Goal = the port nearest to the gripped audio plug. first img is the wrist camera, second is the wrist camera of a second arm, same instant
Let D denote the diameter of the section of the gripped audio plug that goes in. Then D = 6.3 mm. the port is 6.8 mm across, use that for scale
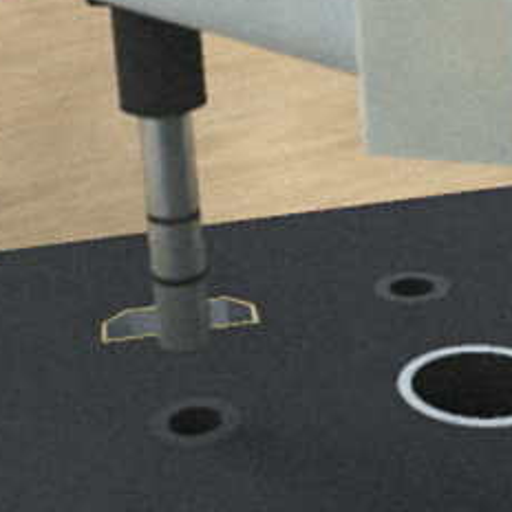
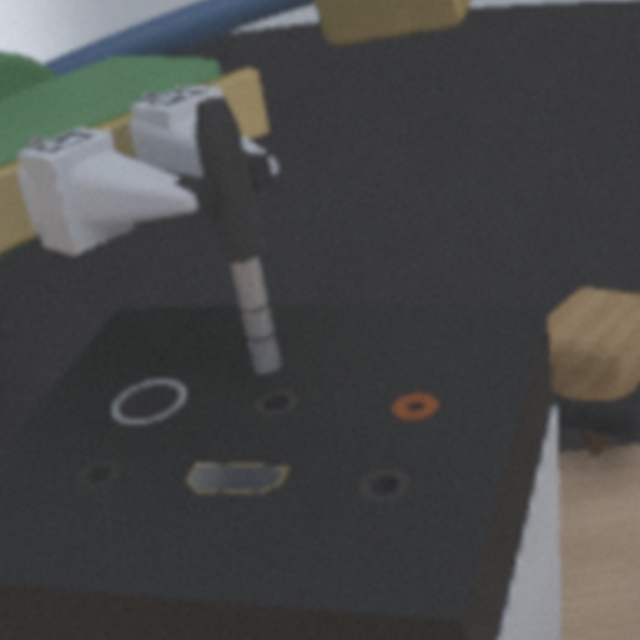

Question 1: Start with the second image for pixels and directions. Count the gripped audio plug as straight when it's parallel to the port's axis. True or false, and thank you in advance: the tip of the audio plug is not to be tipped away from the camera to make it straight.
False
